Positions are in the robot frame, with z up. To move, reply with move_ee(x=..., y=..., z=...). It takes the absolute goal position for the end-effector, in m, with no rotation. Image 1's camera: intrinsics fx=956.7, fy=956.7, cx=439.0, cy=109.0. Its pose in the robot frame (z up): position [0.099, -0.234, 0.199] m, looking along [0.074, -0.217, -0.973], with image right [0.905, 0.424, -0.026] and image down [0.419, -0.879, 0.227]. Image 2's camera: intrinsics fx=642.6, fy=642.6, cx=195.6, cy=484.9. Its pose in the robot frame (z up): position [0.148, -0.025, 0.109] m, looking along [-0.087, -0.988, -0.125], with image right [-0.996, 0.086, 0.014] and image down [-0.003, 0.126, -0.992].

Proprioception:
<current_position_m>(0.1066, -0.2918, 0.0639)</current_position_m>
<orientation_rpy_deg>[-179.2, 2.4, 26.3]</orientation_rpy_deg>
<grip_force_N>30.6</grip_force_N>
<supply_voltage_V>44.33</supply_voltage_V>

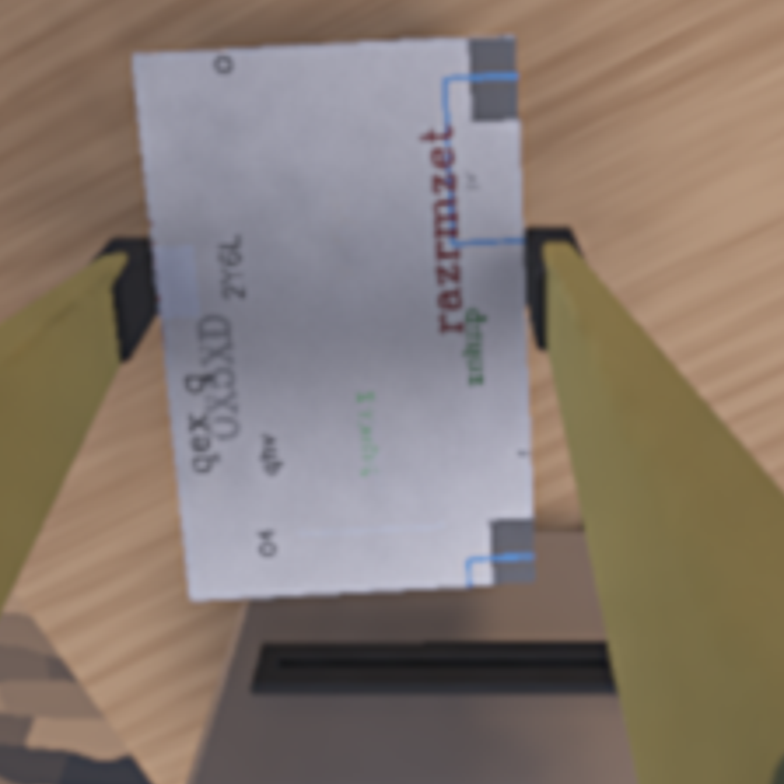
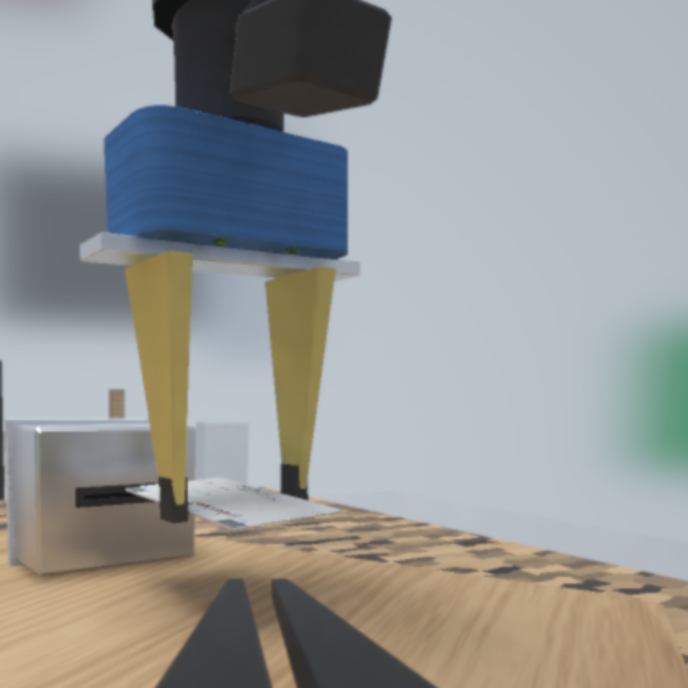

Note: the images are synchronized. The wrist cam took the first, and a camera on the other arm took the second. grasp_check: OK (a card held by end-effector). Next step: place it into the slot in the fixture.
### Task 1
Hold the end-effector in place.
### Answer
move_ee(x=0.1066, y=-0.2918, z=0.0639)
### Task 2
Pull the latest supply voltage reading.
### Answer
44.33 V
